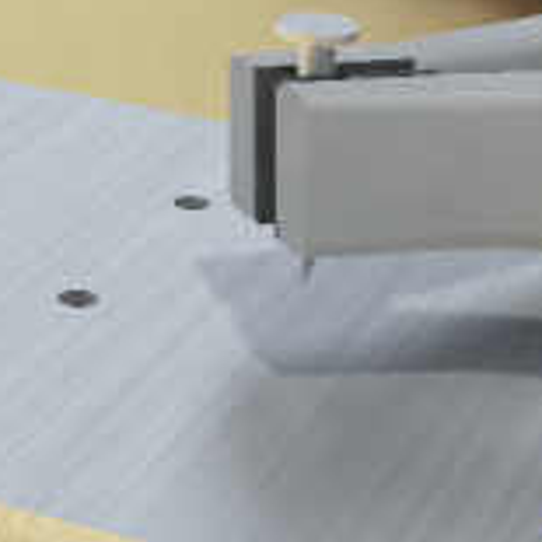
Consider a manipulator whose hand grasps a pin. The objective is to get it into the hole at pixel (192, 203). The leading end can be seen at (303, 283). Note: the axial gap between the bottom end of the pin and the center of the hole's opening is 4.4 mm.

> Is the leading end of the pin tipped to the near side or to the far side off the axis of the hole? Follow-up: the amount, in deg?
0 degrees
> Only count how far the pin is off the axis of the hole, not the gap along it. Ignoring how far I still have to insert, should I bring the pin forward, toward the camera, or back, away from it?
I should bring it back.
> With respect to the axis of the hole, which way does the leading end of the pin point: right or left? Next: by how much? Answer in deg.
0 degrees
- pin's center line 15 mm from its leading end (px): (312, 136)
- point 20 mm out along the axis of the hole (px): (200, 29)
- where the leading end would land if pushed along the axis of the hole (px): (301, 325)
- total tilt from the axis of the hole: 0 degrees
